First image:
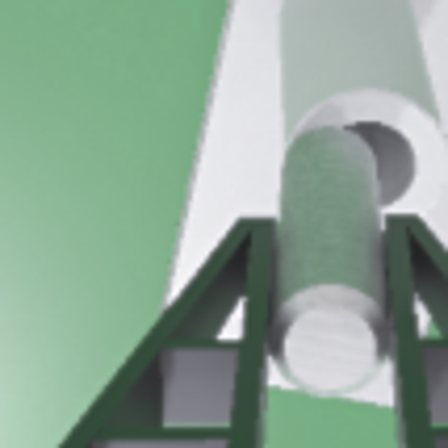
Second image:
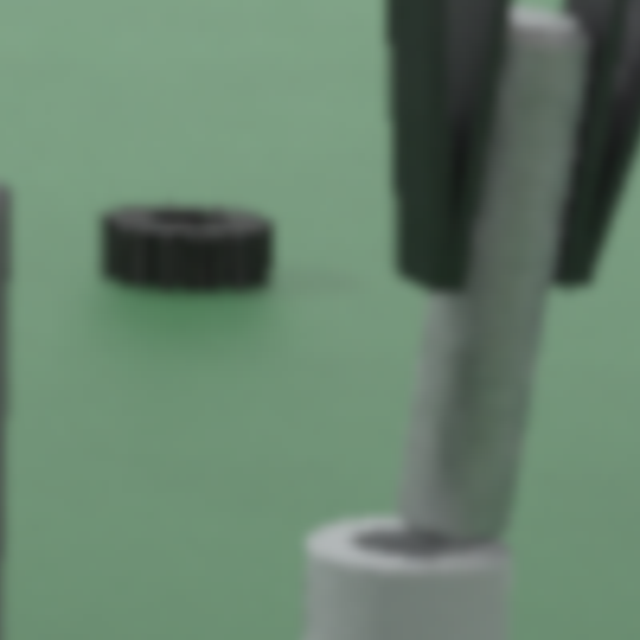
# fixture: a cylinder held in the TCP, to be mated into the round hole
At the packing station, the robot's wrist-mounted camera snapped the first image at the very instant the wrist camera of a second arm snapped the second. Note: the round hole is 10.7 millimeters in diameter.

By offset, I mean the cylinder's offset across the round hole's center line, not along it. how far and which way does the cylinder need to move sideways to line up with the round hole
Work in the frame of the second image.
3.4 mm left
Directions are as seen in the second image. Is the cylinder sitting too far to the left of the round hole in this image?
No
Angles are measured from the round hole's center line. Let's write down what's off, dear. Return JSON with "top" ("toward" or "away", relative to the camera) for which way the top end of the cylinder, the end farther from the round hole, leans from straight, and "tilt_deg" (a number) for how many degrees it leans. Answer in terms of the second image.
{"top": "toward", "tilt_deg": 4}
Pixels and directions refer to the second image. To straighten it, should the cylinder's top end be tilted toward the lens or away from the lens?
Away from the lens, 4 degrees.
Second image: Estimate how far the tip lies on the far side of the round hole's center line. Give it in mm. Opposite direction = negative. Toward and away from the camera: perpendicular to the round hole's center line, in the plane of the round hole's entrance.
2.3
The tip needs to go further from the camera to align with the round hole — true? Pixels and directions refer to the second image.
no
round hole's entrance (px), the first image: [367, 166]
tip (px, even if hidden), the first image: [328, 167]
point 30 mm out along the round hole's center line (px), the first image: [387, 307]
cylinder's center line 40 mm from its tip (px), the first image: [329, 322]
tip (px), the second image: [450, 532]
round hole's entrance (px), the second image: [410, 543]
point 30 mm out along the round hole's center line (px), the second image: [428, 197]
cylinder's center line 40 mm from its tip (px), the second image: [522, 79]
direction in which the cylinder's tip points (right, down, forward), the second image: [-0.14, 0.93, 0.35]
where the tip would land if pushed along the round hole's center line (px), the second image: [450, 538]
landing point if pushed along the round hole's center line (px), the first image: [328, 165]
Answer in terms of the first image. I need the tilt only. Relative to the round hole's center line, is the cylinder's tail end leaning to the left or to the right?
left
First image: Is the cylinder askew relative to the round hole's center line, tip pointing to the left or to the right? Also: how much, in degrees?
right, 2°
